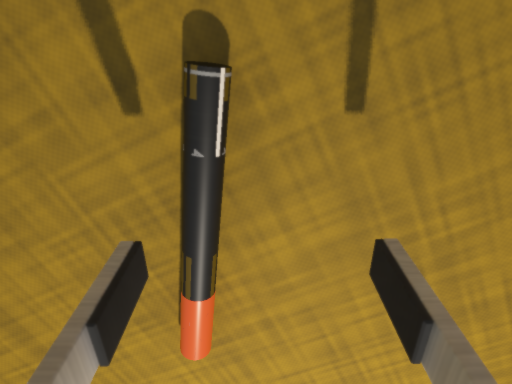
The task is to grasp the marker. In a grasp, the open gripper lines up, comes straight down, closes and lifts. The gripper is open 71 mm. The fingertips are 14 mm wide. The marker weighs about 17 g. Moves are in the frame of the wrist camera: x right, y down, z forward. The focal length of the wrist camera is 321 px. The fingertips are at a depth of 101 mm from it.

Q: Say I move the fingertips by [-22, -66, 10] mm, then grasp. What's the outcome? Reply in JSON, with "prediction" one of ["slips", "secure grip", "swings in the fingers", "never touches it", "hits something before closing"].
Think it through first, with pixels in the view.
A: Open fingertips: [92, 62] and [298, 60]
Their height above the table: 6 mm
Way in: clear.
The fingers overlap it by 10 mm from their tips.
Width at the pads: 16 mm
Once gripped, the pads press on it head-on.
Weight: about 17 g
Center of mass: [200, 236], 68 mm horizontally from the middle of where it's gripped
The pads can hold that.
Answer: {"prediction": "secure grip"}
